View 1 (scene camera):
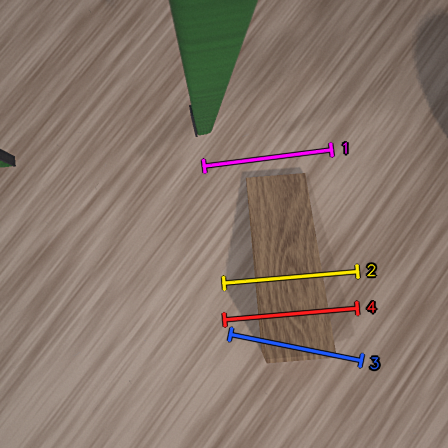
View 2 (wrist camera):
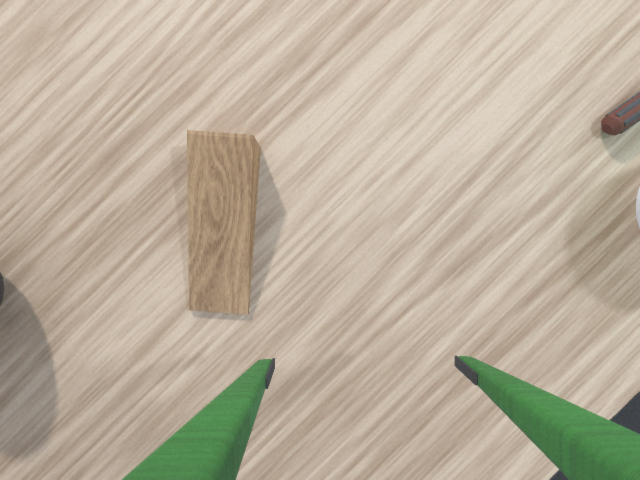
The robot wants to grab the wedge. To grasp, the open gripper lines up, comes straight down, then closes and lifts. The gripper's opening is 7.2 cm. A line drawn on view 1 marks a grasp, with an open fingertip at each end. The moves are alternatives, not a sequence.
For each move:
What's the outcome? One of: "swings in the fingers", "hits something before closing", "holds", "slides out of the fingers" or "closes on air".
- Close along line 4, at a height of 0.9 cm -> holds
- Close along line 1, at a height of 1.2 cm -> closes on air
